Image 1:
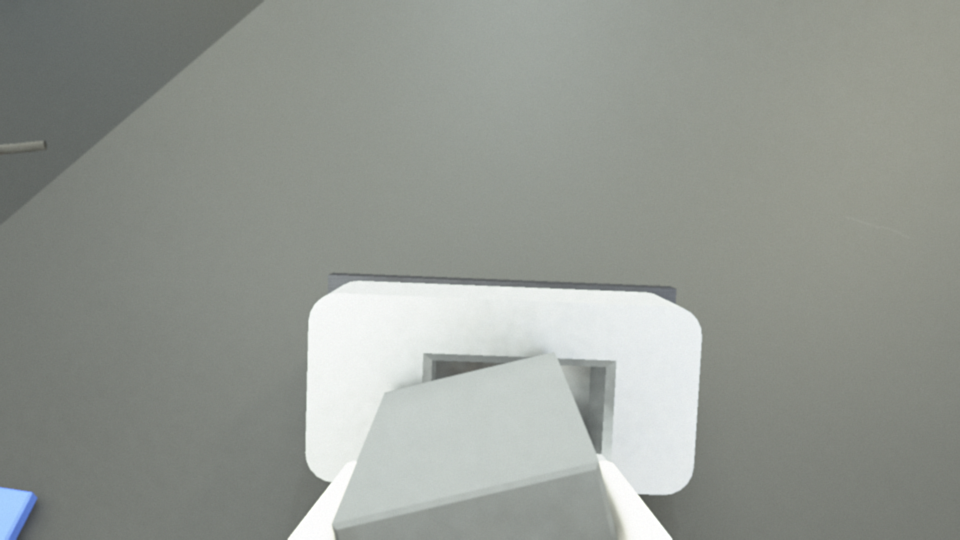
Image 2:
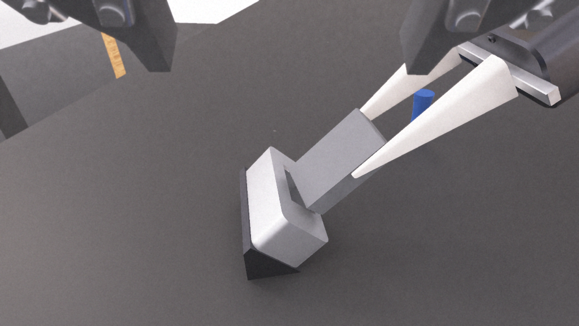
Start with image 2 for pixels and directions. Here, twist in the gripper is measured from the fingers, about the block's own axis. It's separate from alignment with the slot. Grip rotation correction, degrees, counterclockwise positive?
-14°

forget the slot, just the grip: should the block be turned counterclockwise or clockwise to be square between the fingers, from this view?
clockwise

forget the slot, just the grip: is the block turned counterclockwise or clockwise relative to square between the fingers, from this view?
counterclockwise

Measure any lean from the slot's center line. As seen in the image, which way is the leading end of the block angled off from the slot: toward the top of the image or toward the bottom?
top

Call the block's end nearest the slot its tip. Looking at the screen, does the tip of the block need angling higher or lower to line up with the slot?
Lower

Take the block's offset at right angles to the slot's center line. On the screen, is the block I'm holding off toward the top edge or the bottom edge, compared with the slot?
bottom

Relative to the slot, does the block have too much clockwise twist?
No.

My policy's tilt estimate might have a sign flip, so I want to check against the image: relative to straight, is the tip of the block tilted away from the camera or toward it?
The tip is tilted toward the camera.

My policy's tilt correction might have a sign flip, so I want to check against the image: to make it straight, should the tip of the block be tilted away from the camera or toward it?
The tip should be tilted away from the camera.

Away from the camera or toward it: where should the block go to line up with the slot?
Away from it
